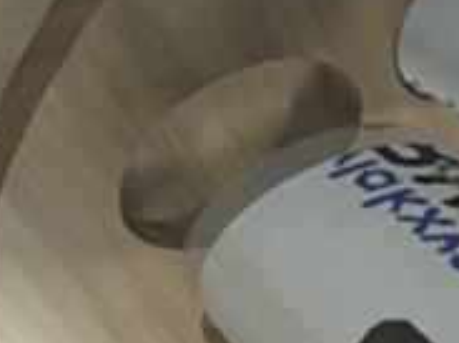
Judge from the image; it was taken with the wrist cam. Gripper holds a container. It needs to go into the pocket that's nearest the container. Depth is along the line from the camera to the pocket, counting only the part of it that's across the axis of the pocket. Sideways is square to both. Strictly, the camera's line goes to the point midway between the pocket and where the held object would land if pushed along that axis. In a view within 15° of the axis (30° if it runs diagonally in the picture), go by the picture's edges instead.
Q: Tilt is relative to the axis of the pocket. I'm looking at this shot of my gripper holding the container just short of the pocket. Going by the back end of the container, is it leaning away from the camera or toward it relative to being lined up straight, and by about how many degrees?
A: Toward the camera, 4°
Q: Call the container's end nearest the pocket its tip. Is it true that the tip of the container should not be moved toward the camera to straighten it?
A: No
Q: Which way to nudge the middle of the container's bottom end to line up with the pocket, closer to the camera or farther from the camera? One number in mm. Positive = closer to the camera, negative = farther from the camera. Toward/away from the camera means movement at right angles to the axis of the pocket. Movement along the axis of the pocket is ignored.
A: +0.2
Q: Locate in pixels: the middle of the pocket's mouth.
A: x=236, y=163
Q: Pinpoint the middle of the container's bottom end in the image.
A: x=302, y=216
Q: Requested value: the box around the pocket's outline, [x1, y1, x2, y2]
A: [118, 59, 361, 249]
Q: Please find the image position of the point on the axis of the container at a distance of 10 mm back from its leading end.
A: x=364, y=277
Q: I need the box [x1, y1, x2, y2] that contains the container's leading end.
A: [192, 129, 421, 290]
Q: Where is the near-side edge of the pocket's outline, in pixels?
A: x=174, y=108
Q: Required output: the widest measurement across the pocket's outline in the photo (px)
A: 269
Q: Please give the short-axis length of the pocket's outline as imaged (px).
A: 151
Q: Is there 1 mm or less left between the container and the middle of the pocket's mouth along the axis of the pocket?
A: No
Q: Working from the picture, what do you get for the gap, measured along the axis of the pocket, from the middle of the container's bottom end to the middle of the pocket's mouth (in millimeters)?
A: 10.9
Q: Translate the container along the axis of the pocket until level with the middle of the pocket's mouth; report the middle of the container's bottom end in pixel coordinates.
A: x=240, y=161
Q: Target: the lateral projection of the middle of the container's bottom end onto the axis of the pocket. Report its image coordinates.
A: x=298, y=218
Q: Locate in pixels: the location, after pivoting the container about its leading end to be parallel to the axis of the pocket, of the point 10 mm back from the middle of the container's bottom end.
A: x=371, y=277
